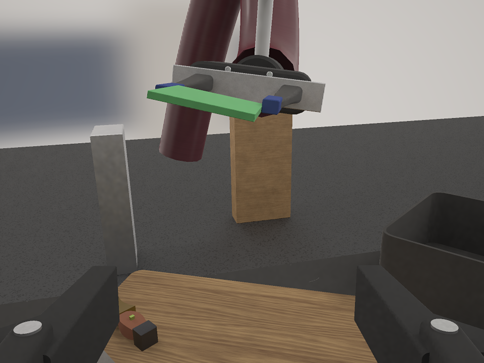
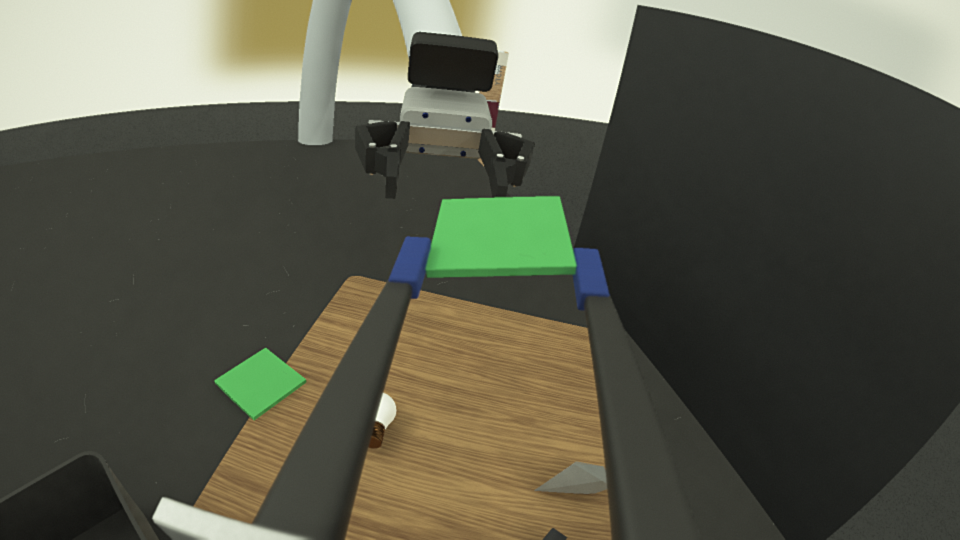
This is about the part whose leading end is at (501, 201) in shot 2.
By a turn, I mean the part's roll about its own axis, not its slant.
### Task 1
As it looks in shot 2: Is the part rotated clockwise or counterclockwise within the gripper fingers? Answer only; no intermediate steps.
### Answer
counterclockwise
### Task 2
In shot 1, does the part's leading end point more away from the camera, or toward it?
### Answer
toward
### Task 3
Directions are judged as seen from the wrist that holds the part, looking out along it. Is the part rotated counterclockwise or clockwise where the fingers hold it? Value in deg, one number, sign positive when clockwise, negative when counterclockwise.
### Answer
-5.0
